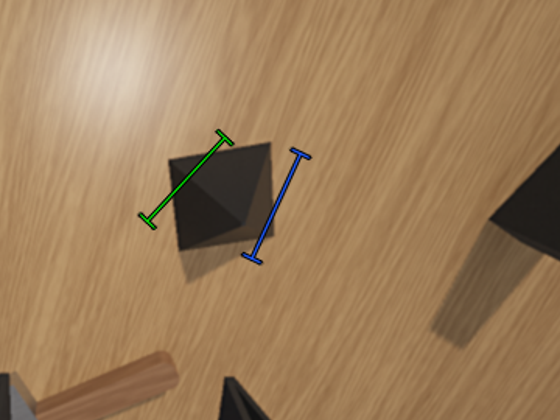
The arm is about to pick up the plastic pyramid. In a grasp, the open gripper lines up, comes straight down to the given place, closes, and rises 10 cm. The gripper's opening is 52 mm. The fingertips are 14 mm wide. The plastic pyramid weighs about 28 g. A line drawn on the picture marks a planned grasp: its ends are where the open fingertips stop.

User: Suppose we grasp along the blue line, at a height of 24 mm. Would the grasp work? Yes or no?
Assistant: No
